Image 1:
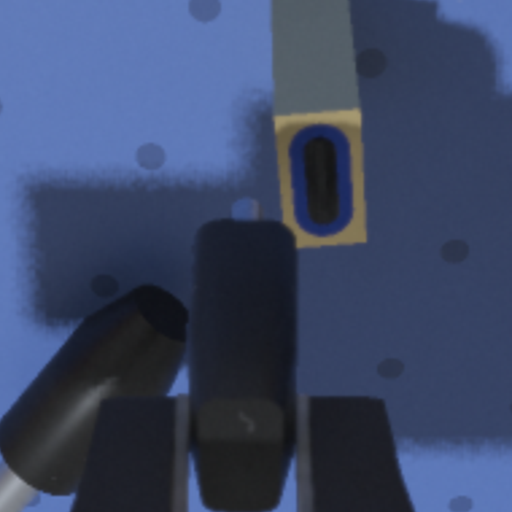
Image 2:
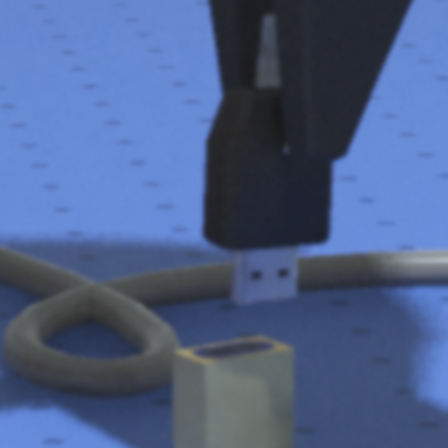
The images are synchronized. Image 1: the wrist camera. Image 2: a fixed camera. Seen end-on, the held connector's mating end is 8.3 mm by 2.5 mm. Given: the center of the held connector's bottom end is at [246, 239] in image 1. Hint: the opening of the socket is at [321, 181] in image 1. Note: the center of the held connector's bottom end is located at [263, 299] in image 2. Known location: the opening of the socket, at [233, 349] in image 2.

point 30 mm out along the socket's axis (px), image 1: [337, 417]
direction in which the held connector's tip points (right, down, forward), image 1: [0.02, -0.73, 0.68]
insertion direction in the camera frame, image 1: [0.00, -0.70, 0.71]
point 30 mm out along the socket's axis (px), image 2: [233, 103]
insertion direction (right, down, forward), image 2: [-0.02, 0.95, 0.30]
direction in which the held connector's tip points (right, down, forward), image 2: [-0.07, 0.95, 0.29]
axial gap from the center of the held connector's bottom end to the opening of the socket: 8 mm
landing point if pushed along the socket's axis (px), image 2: [263, 360]
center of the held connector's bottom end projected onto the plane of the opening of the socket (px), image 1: [246, 188]
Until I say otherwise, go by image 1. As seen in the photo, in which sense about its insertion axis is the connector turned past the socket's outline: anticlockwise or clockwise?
clockwise
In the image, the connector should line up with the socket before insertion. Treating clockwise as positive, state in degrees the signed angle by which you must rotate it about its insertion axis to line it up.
-6°
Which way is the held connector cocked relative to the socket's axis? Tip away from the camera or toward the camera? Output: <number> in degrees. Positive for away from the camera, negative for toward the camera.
-2
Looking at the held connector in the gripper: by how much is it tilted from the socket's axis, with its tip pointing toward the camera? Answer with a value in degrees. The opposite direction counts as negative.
2
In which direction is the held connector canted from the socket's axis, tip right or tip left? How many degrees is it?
right, 1 degree
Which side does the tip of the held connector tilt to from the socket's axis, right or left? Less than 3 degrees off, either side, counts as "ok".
ok
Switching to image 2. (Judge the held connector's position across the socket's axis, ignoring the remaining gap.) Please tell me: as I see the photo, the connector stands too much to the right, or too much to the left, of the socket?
Too much to the right
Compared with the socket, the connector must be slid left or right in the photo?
Left
